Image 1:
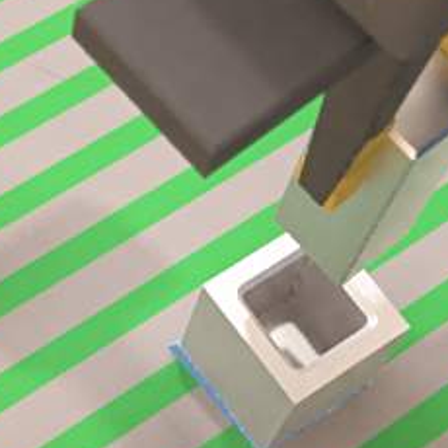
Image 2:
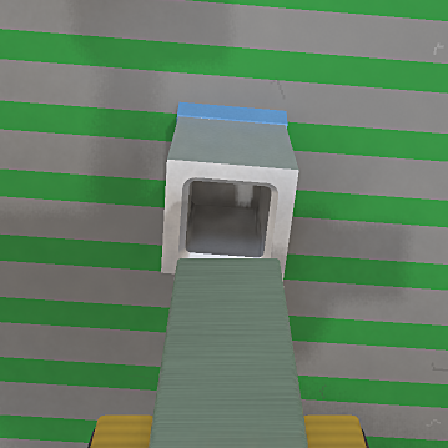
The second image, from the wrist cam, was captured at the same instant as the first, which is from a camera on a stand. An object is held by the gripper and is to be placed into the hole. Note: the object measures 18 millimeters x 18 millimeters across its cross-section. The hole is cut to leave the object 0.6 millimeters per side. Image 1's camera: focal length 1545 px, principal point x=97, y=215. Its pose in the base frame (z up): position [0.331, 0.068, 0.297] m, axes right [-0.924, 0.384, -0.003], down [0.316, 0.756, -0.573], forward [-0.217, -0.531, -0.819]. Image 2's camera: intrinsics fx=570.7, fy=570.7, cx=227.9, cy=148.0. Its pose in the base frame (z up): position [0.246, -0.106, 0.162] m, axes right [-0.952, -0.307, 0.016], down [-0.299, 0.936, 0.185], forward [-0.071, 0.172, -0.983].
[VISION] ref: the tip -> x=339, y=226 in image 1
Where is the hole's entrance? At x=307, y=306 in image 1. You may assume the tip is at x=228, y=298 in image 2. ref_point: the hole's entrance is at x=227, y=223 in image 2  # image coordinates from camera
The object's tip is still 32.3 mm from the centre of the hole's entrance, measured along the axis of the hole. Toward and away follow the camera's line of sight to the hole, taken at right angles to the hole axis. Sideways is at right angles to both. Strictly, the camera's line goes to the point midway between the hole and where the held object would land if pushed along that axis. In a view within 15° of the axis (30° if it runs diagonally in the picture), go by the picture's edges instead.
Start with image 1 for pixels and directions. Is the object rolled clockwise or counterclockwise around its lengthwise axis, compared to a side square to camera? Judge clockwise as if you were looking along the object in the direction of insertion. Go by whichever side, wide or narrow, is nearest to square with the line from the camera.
Clockwise
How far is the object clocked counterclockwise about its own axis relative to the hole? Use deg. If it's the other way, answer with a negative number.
+5
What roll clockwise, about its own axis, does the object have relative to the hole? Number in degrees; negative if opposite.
-5
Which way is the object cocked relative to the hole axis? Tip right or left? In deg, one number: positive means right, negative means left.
0
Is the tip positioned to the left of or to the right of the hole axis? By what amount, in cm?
Left, 0.20 cm
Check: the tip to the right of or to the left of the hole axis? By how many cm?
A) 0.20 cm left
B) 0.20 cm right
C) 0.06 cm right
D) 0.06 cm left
A
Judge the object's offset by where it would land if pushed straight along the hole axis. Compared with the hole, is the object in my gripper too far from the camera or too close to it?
It's too far from the camera.
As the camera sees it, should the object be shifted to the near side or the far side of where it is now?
the near side
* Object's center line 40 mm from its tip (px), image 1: x=399, y=116
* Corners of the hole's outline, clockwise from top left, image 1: x=240, y=292, x=314, y=246, x=373, y=319, x=299, y=368
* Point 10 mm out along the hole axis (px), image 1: x=318, y=285
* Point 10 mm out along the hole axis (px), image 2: x=227, y=245
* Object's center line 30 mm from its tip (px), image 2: x=228, y=436
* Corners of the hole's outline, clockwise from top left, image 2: x=189, y=182, x=272, y=189, x=263, y=261, x=184, y=255
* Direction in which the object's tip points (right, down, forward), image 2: [0.00, -0.36, 0.93]
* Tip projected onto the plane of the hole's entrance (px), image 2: x=228, y=215
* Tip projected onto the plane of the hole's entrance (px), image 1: x=300, y=297
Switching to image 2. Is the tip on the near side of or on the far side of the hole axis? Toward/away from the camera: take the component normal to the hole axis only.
Near side
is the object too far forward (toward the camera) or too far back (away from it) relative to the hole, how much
too far forward, 2.2 mm
